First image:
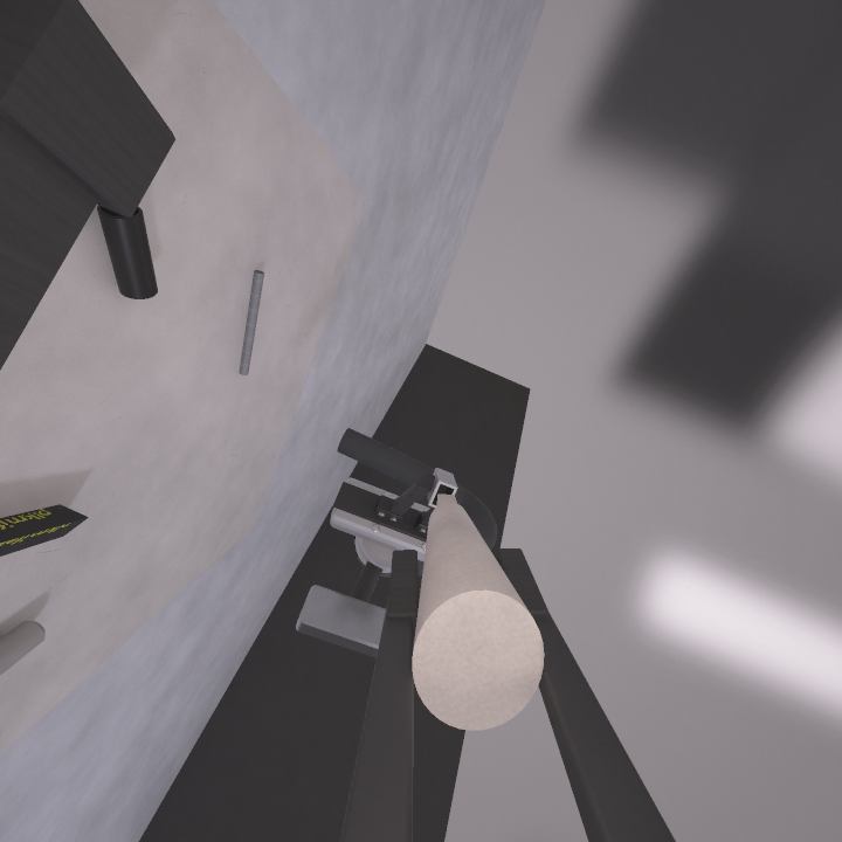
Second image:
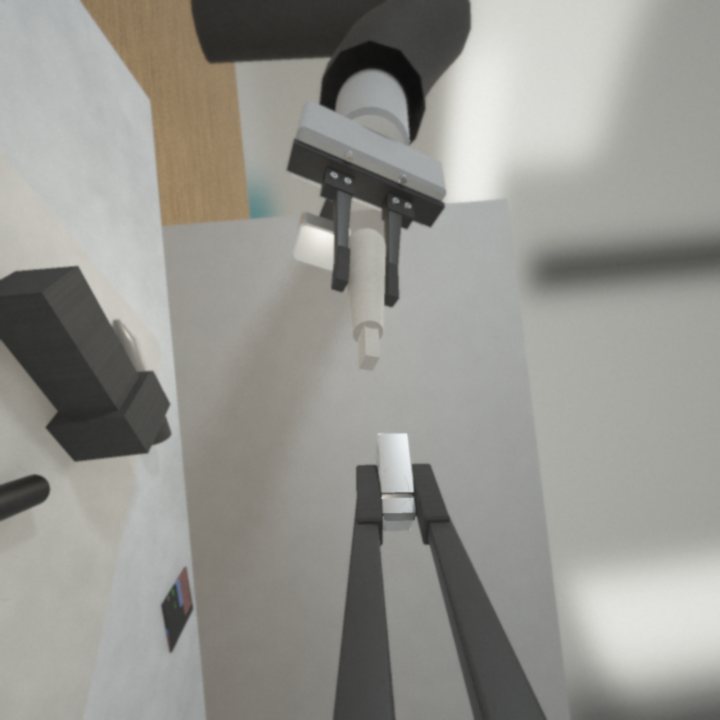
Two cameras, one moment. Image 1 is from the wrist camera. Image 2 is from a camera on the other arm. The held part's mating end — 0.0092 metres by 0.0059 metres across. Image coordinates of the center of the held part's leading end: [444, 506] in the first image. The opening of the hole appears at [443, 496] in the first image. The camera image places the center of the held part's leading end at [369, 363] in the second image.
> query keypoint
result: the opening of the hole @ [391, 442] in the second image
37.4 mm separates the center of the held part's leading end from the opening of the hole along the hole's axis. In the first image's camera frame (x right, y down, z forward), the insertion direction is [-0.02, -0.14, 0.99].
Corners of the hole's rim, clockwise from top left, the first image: [440, 484], [453, 489], [445, 508], [432, 503]
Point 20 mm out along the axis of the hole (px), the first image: [446, 512]
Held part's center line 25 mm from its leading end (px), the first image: [451, 536]
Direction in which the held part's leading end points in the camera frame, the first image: [-0.02, -0.14, 0.99]
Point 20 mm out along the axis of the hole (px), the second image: [386, 389]
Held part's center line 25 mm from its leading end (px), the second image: [367, 318]
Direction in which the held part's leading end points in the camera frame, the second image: [0.02, 0.77, -0.63]
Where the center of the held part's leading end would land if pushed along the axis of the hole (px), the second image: [373, 453]
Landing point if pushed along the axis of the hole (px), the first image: [438, 477]
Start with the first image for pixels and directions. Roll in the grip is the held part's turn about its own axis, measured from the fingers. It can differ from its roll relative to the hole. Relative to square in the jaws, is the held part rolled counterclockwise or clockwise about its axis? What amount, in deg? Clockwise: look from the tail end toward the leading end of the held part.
5.1° clockwise
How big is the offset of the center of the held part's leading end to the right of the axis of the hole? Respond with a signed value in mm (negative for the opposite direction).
-0.1
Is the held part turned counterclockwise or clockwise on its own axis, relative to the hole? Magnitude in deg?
17.5° counterclockwise
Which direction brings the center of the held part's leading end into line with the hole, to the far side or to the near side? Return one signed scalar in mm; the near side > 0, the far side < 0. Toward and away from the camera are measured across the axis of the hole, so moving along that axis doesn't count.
-9.0
